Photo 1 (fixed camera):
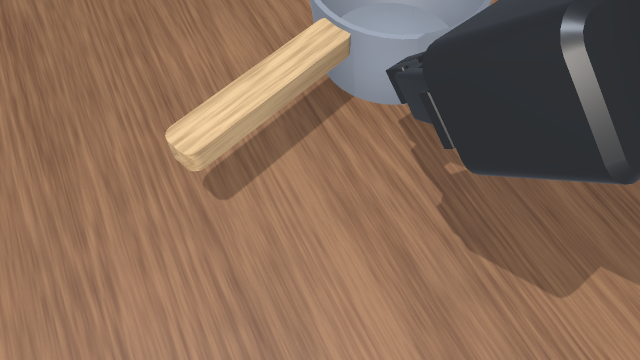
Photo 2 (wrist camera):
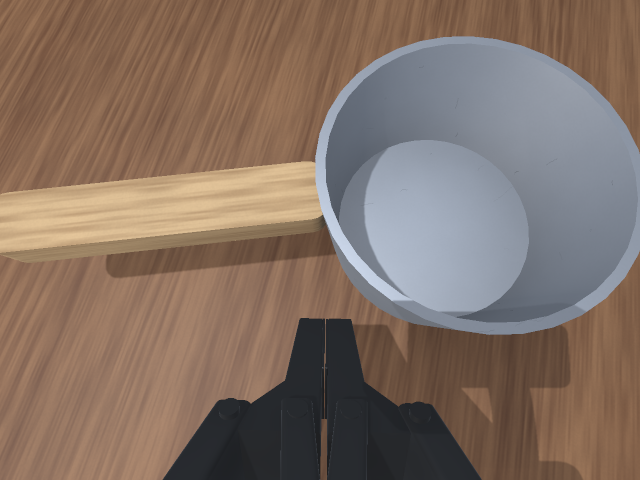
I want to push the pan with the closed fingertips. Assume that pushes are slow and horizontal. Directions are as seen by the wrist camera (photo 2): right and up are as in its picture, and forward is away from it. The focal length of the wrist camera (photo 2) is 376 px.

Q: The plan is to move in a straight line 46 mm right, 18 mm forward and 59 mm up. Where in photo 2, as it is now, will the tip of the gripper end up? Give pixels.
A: [450, 166]

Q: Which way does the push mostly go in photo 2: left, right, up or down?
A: up

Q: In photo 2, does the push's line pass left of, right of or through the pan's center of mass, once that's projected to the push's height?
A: Through it

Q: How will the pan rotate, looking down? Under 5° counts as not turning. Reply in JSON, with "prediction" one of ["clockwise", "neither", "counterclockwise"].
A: {"prediction": "neither"}
